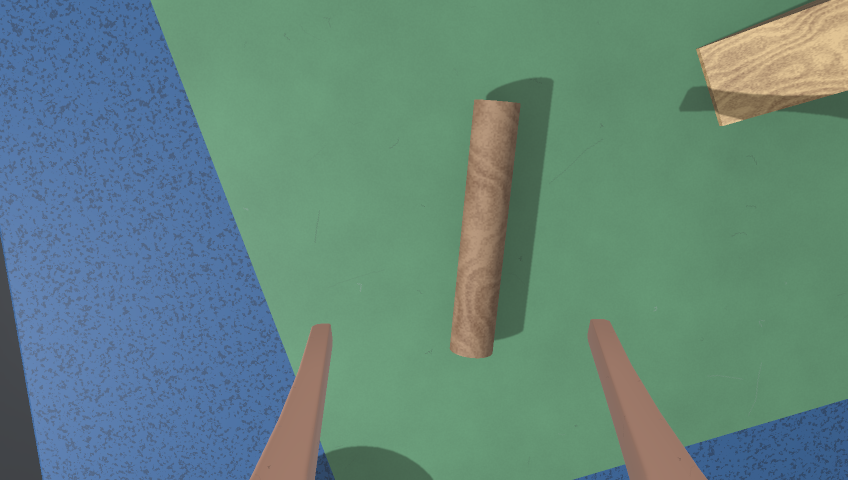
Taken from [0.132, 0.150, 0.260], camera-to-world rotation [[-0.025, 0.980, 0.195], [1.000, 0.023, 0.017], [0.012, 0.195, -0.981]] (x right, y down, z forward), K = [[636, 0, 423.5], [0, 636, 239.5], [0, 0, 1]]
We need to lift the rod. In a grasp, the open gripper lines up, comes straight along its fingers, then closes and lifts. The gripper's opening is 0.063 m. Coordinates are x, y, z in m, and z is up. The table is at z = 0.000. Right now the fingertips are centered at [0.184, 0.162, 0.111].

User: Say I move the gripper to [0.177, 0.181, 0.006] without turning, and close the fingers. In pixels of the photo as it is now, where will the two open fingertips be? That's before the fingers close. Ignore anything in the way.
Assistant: [413, 228] and [569, 226]

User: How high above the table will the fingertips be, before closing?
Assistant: 0.006 m

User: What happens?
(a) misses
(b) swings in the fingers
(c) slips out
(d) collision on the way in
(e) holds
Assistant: e

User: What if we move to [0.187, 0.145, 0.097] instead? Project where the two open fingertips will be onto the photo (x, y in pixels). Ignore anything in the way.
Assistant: [277, 325] and [513, 321]

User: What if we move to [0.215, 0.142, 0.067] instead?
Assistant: [288, 375] and [483, 371]

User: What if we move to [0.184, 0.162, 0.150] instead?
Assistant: [305, 401] and [643, 395]

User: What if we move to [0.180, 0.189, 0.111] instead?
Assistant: [444, 317] and [701, 312]

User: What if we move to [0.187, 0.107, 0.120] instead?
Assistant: [92, 351] and [365, 346]

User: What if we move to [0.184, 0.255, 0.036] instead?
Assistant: [616, 267] and [789, 264]

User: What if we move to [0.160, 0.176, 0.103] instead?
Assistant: [394, 232] and [644, 228]
